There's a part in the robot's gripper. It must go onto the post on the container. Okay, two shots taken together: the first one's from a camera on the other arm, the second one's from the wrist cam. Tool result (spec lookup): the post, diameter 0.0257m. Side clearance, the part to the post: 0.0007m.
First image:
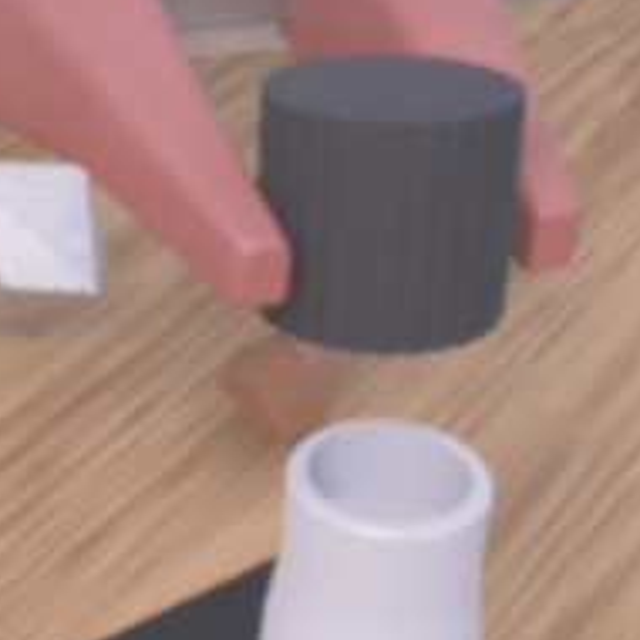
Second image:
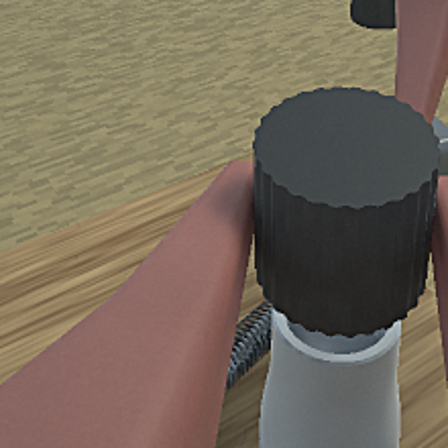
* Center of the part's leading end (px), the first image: (376, 303)
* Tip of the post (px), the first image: (389, 472)
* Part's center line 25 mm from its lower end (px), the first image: (390, 109)
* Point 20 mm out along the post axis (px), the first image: (405, 337)
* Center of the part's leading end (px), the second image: (340, 264)
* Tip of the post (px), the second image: (336, 312)
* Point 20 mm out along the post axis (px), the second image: (342, 229)
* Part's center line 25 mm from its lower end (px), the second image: (345, 154)
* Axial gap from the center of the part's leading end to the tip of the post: 20 mm
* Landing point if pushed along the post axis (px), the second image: (335, 348)
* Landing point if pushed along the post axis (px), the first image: (363, 433)
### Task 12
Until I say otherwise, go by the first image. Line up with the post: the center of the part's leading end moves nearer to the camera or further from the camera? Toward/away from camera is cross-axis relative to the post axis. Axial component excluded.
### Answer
Nearer
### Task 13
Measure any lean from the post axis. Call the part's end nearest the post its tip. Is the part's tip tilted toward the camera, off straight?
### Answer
Yes.
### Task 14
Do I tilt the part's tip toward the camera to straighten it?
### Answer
No.
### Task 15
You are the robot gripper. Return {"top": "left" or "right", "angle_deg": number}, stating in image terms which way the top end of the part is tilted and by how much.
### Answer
{"top": "left", "angle_deg": 2}
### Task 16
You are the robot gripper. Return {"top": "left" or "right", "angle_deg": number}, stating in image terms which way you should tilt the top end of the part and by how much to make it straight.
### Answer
{"top": "right", "angle_deg": 2}
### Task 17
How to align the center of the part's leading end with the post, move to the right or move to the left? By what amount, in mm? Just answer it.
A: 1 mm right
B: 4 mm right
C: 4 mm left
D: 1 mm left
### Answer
B
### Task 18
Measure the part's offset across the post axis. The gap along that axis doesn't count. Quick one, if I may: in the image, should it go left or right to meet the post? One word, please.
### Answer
right
